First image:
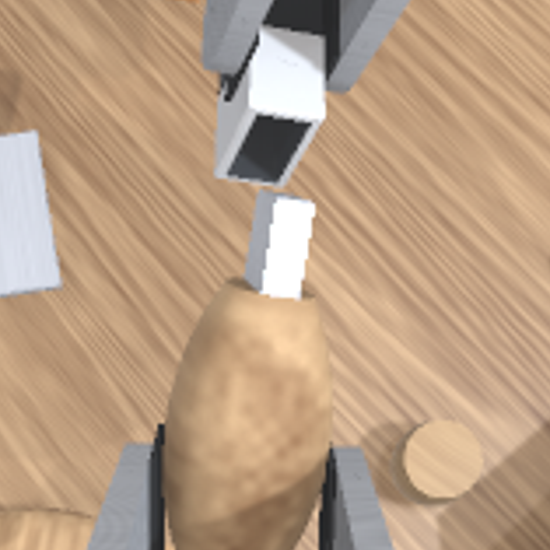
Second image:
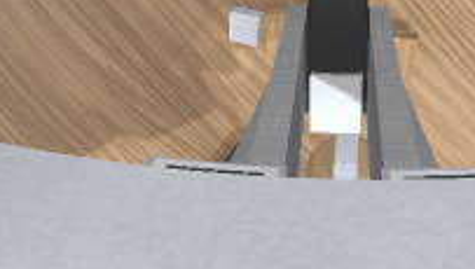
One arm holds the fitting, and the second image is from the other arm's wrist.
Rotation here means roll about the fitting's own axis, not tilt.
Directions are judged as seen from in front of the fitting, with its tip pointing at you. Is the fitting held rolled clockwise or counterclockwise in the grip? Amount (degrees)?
10° counterclockwise

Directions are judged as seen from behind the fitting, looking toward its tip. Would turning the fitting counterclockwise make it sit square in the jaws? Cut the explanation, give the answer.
Yes

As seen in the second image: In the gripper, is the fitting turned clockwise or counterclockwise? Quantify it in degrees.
10° counterclockwise

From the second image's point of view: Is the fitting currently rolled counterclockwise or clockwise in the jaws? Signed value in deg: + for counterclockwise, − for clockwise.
10
